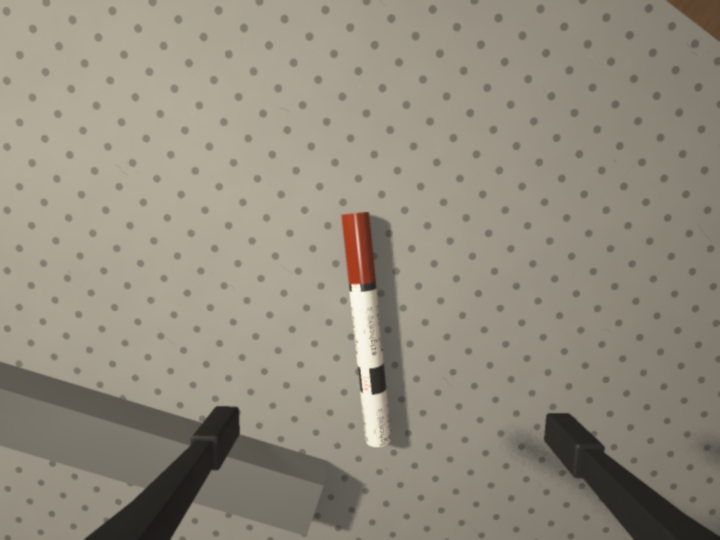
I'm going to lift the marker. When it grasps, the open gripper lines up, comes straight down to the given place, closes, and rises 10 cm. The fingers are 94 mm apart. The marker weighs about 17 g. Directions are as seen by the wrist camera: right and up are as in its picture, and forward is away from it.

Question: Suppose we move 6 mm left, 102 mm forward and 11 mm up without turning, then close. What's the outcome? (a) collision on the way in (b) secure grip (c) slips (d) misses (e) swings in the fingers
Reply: c
